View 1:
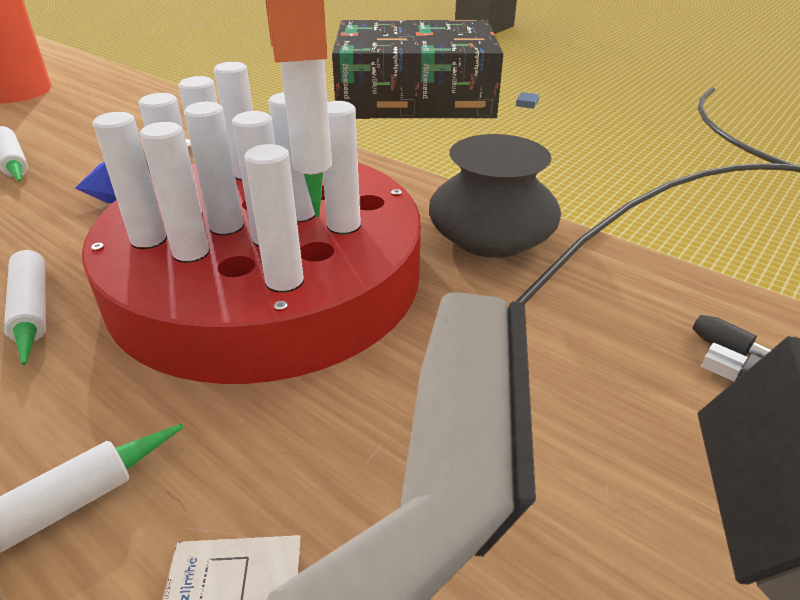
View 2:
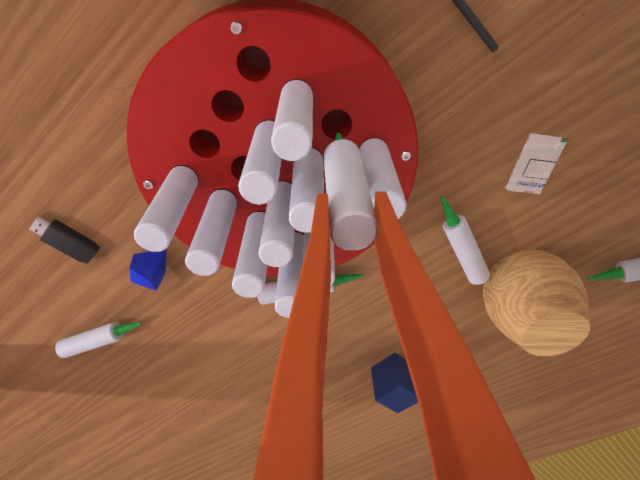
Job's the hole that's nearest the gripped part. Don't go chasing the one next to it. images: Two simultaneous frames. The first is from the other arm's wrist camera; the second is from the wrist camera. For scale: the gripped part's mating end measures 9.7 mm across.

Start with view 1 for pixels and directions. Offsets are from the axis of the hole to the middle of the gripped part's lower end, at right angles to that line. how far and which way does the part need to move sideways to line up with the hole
2.2 mm left
